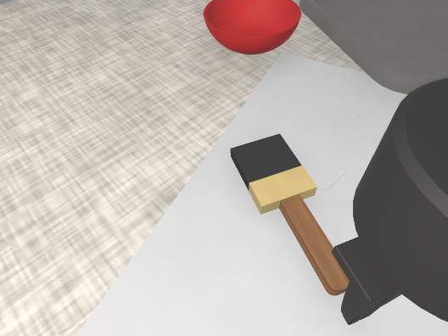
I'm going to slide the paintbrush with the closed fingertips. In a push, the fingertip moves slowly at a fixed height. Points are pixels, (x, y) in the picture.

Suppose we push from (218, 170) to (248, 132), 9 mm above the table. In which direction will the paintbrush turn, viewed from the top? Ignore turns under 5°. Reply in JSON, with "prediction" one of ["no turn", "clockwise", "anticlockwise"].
{"prediction": "clockwise"}
